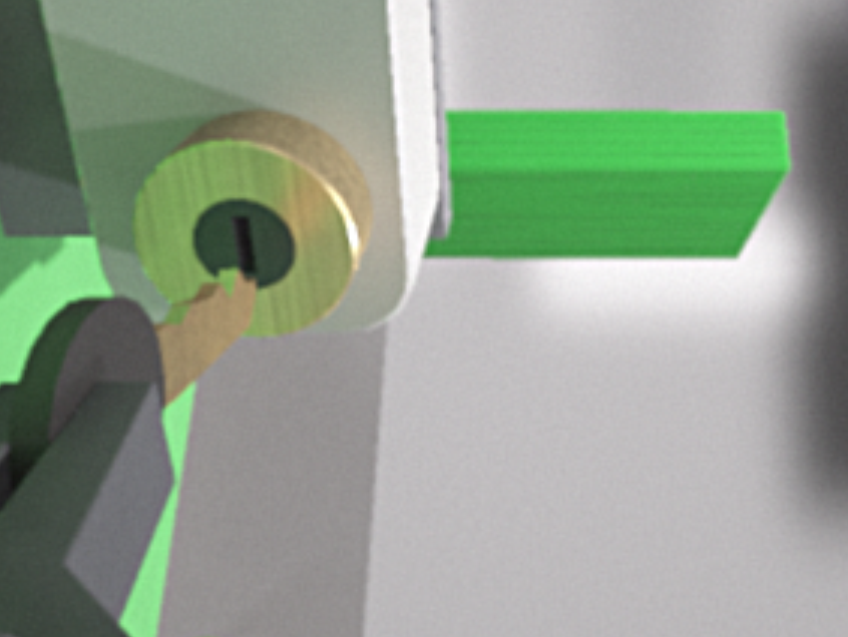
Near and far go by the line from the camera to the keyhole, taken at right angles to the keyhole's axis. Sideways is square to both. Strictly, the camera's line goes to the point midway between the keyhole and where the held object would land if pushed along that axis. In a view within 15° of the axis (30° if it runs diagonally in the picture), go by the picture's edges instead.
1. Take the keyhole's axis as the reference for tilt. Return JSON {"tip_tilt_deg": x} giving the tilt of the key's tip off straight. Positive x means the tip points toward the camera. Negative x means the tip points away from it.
{"tip_tilt_deg": -11.9}

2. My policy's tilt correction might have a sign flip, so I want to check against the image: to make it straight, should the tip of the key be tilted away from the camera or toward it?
The tip should be tilted toward the camera.

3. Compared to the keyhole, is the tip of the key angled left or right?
Right.

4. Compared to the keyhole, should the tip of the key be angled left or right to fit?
Left.

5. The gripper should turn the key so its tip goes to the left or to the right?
So the tip goes to the left.

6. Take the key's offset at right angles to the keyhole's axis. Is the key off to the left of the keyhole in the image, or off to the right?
It's off to the right.
